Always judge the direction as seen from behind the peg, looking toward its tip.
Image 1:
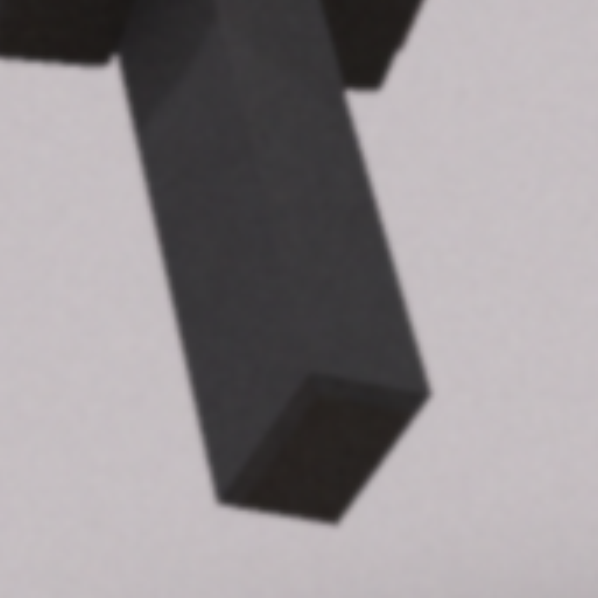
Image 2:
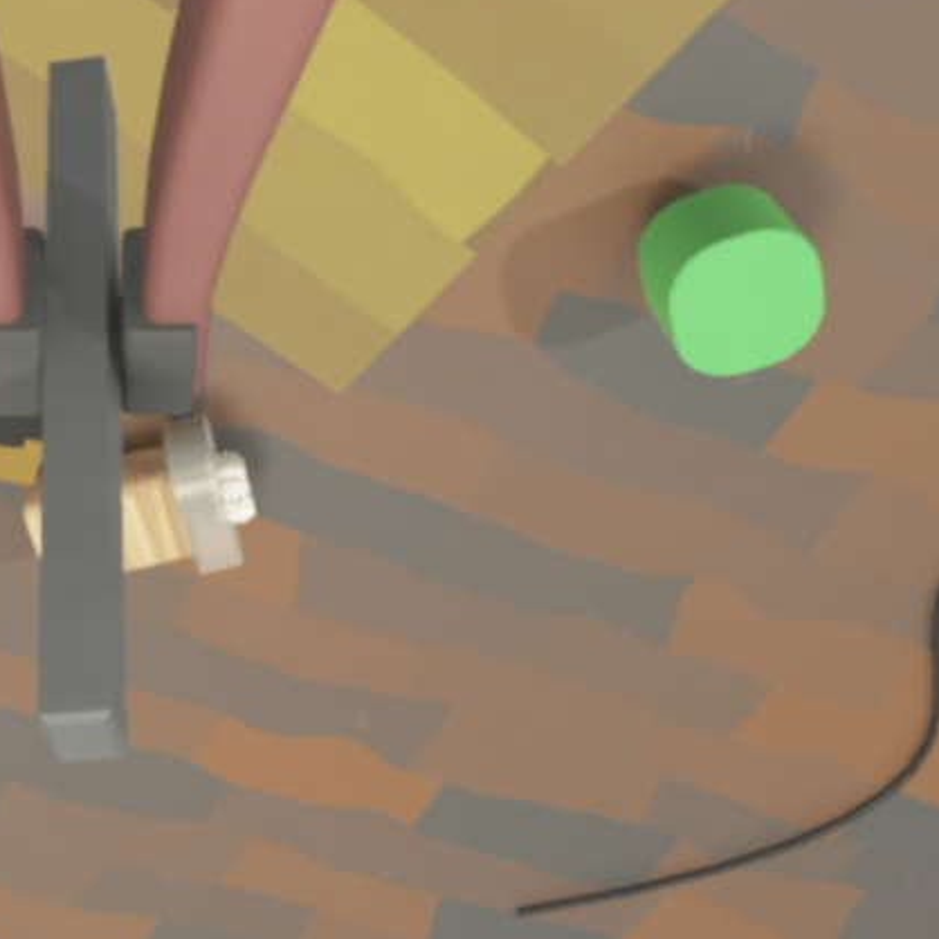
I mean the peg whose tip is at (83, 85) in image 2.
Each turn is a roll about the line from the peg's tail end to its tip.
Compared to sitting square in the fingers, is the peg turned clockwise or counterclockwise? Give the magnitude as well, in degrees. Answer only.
counterclockwise, 10 degrees
